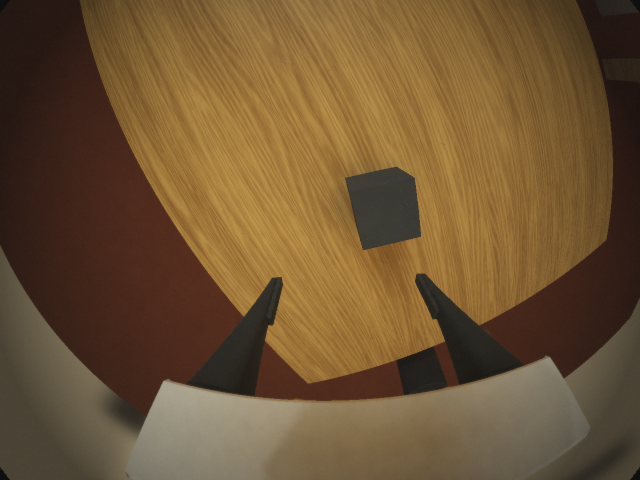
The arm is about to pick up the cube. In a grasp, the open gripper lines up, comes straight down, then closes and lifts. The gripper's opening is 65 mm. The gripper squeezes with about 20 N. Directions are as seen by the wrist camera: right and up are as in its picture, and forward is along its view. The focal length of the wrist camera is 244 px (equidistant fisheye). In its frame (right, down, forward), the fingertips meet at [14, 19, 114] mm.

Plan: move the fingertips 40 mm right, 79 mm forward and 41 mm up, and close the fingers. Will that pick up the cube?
Yes
